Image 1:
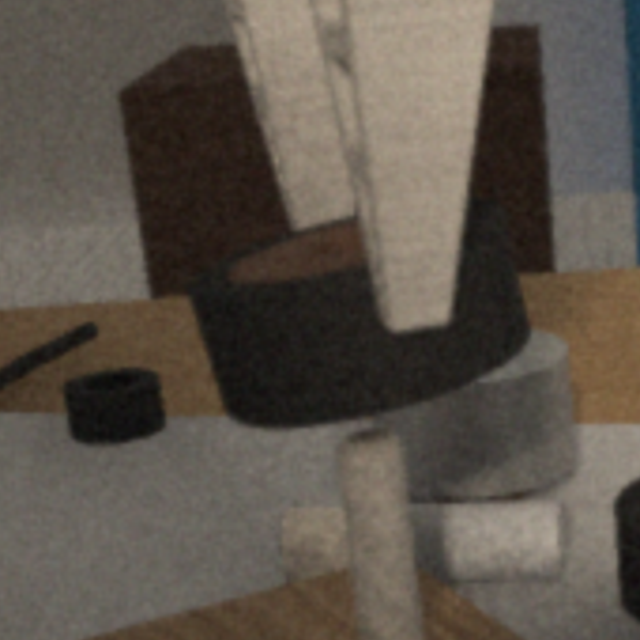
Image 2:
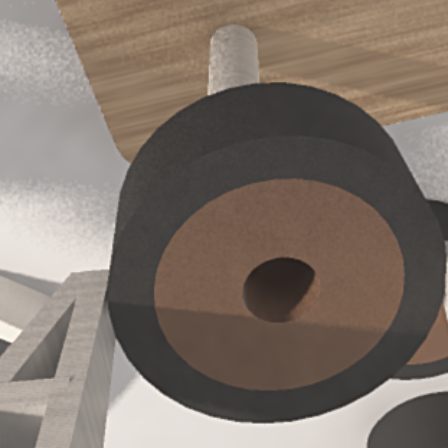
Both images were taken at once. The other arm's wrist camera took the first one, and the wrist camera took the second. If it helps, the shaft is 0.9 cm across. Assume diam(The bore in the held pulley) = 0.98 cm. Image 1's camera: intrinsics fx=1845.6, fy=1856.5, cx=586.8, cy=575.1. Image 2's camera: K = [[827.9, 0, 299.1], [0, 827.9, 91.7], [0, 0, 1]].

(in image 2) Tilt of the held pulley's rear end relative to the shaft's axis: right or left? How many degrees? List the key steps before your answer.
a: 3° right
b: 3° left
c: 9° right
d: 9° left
Leading end at (267, 217)
10 mm back along its center line: (275, 256)
If it were straight, that would be at (270, 265)
The difference has a component of 4.5 px right
At about 7.51 px/mm, that's 4.5 / 7.51 = 0.6 mm
Its rear end leans asin(0.6 / 10) = 3° that way, so its leading end points left
Answer: a

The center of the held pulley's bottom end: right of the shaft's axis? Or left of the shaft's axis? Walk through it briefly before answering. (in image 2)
Leading end at (267, 217), shaft at (235, 171)
Gap along the axis ≈ 7.1 mm
Pushed straight on, it lands at (265, 186)
Its miss has a component of 29.7 px right
Scale that way ≈ 6.68 px/mm
Offset = 29.7 / 6.68 = 4.4 mm
Answer: right

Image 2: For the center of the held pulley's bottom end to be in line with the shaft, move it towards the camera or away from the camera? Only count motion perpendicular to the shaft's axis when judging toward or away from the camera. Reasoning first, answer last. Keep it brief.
Image 2: leading end at (267, 217), shaft at (235, 171)
Image 1: leading end at (379, 372), shaft at (368, 436)
Let g be the gap along the axis, d the offset away from image 2's camera, and s the offset to the right in image 2
s ≈ 4.4 mm
In image 2 it looks 6.7 mm out along the axis: 0.59 g + 0.8 d - 0.02 s = 6.7
In image 1 it looks 8.3 mm out along the axis: 0.95 g + 0.05 d + 0.3 s = 8.3
Solving: g = 7.2 mm, d = 3.2 mm
Answer: towards

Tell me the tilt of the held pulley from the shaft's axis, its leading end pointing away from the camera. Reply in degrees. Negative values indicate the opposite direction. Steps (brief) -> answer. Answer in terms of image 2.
If it were straight, the held pulley would be seen about 40° from end-on
It's seen about 31° from end-on
Its rear end leans 40 - 31 = 9° towards the camera, so its leading end points away from the camera
Answer: 9
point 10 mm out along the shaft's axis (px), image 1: (360, 364)
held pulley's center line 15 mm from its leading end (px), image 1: (349, 264)
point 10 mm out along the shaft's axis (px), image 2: (235, 214)
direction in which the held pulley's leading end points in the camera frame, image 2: [-0.13, -0.38, 0.92]
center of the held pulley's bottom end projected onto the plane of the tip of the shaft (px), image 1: (385, 423)
